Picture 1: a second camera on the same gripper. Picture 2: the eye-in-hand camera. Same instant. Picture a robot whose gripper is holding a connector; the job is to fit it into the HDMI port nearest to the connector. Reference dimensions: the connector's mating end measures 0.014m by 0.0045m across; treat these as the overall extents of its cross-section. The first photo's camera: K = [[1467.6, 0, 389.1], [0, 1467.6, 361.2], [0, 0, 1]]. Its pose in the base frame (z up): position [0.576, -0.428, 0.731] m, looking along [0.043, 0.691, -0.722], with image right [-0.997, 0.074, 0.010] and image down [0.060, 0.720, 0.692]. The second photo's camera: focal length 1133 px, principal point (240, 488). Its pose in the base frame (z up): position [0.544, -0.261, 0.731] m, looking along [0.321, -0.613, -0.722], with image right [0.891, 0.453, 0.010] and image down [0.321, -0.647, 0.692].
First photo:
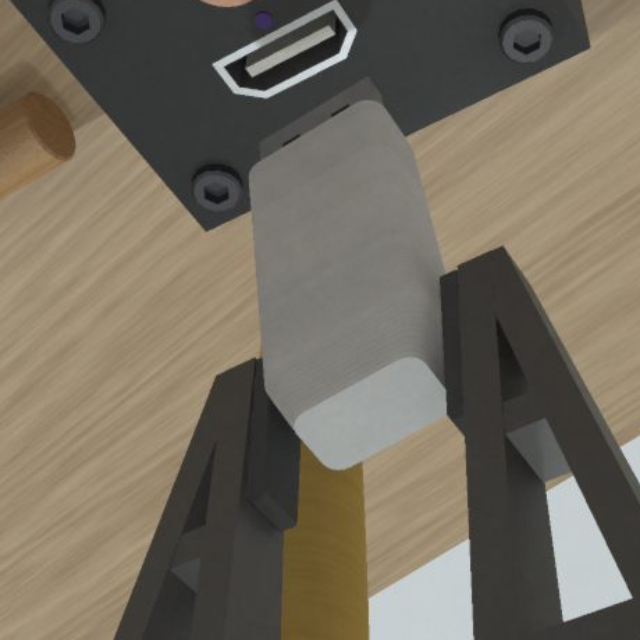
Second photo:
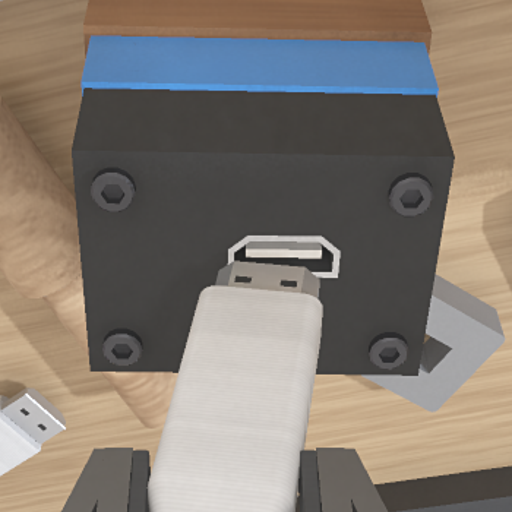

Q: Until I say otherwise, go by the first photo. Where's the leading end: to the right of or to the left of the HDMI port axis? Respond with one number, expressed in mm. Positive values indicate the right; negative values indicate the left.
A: 4.2
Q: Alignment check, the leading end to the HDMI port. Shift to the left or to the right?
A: Left
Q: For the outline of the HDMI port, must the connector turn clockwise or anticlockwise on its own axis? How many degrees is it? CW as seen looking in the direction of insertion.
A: 1° clockwise
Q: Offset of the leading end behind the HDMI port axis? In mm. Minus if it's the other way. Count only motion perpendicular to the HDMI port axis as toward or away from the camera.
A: 1.5
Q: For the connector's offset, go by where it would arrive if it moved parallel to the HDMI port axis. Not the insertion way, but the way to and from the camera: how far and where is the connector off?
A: 1.5 mm too far from the camera
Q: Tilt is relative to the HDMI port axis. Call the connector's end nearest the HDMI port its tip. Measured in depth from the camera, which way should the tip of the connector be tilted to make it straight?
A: Toward the camera
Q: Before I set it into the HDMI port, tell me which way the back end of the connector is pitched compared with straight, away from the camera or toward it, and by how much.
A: Toward the camera by 7°
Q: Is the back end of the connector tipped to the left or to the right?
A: right
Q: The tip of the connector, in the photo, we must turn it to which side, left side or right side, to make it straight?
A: right
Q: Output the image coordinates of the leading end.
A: (324, 124)
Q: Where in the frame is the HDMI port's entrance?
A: (289, 55)
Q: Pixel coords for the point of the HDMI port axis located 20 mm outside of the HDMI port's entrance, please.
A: (282, 160)
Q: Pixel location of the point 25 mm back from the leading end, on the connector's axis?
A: (344, 246)
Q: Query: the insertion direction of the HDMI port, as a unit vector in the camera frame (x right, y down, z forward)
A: [-0.01, -0.69, 0.72]
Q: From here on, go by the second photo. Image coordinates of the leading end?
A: (269, 276)
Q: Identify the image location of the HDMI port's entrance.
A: (283, 256)
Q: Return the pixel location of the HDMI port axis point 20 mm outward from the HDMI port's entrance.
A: (289, 337)
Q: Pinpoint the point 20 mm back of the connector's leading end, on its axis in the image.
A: (249, 370)
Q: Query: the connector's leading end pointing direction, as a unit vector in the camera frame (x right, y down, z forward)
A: [0.14, -0.72, 0.68]
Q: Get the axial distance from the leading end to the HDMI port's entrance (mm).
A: 10.9
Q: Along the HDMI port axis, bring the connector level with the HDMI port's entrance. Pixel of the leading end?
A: (267, 234)
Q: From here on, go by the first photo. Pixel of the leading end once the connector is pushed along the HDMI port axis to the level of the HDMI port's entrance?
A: (326, 69)
